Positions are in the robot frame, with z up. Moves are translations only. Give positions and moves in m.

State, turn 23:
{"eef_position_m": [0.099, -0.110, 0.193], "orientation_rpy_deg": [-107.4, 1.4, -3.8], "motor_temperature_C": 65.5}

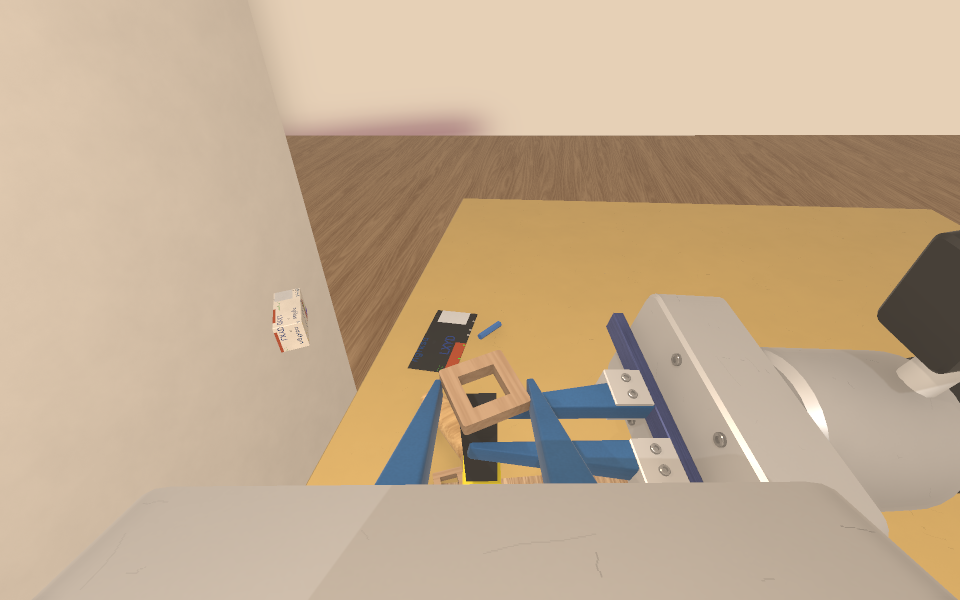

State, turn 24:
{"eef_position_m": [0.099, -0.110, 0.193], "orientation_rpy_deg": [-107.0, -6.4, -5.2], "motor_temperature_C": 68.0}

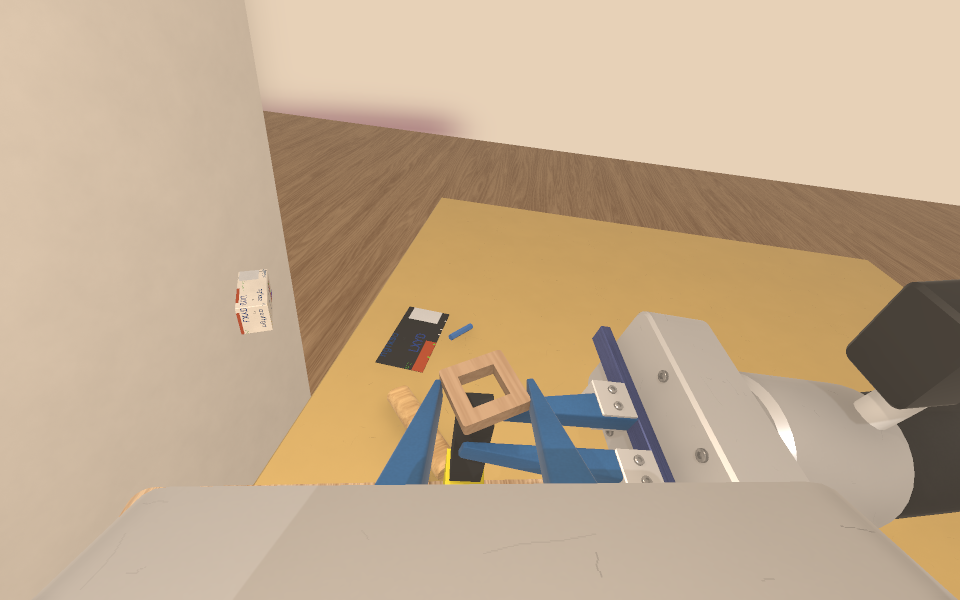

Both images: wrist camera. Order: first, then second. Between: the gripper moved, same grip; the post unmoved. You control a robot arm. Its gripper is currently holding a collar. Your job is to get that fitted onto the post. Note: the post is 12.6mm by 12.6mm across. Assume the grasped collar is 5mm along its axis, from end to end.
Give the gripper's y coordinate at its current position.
-0.110
